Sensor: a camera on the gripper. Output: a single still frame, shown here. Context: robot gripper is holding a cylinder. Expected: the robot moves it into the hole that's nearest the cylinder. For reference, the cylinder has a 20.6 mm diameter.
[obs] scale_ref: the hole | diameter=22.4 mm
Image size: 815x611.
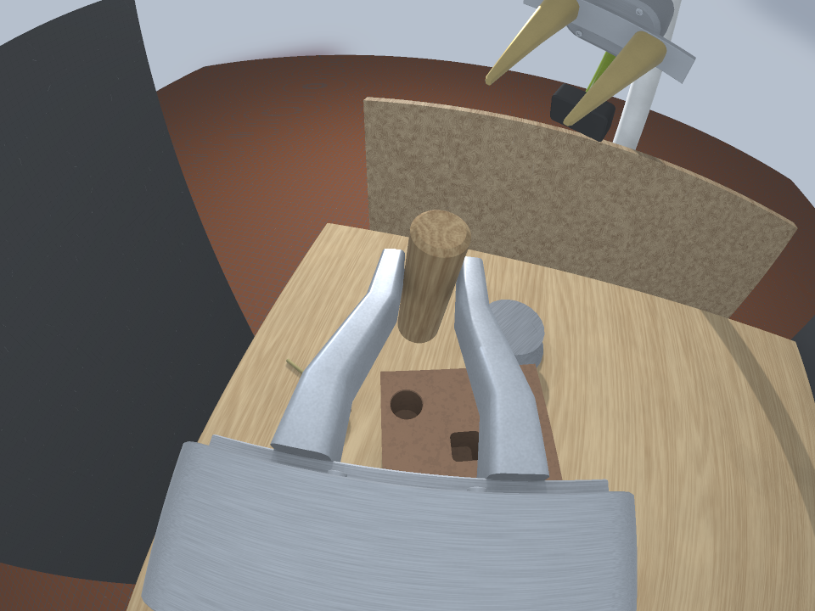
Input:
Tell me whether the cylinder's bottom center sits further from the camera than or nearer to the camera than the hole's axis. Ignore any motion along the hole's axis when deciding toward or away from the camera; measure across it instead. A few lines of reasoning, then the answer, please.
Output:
Bottom at [417, 325], hole at [406, 404]
Gap along the axis ≈ 87.9 mm
Pushed straight in, it lands at [411, 399]
Its miss has a component of 4.8 px further from the camera
Scale that way ≈ 1.29 px/mm
Offset = 4.8 / 1.29 = 3.7 mm
=> further
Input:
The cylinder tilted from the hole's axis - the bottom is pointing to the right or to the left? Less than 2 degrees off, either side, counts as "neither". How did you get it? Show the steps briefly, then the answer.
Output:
Bottom at [417, 325]
50 mm back along its center line: [431, 269]
If it were straight, that would be at [423, 250]
The difference has a component of 9.0 px to the right
At about 2.58 px/mm, that's 9.0 / 2.58 = 3.5 mm
Its tail end leans asin(3.5 / 50) = 4° that way, so its bottom points to the left
=> left
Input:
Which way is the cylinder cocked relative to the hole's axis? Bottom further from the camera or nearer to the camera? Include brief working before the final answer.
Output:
Bottom at [417, 325]
50 mm back along its center line: [431, 269]
If it were straight, that would be at [423, 250]
The difference has a component of 16.6 px nearer to the camera
At about 1.76 px/mm, that's 16.6 / 1.76 = 9.4 mm
Its tail end leans asin(9.4 / 50) = 11° that way, so its bottom points further from the camera
=> further
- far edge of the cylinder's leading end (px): [419, 311]
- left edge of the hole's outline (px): [390, 403]
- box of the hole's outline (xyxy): [390, 390, 422, 419]
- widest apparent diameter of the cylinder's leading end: 33 px
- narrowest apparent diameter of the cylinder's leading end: 30 px
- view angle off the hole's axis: 24 degrees
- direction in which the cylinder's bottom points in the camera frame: [-0.07, 0.47, 0.88]
